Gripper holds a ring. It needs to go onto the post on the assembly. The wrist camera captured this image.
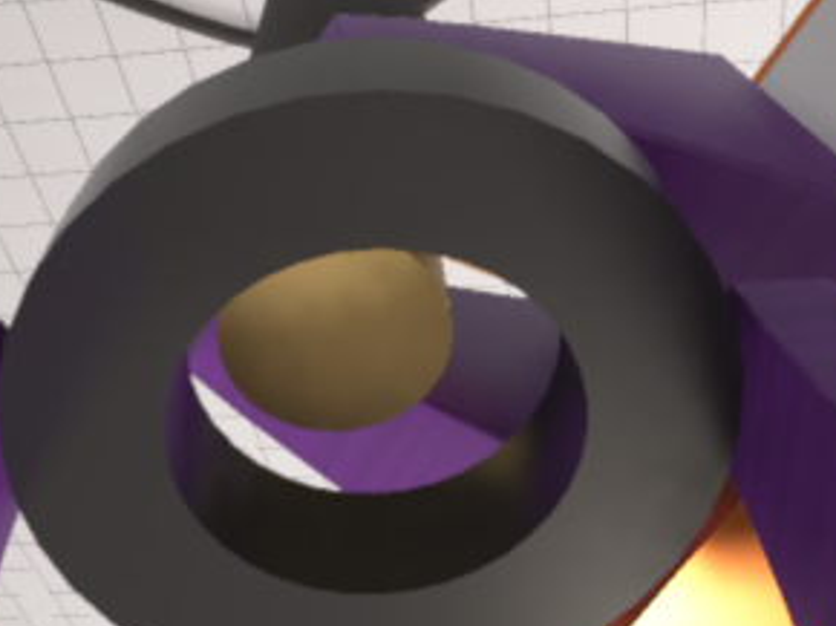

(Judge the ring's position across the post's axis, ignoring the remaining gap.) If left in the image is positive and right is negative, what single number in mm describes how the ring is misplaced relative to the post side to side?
-2.7 mm
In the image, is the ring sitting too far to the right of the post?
Yes
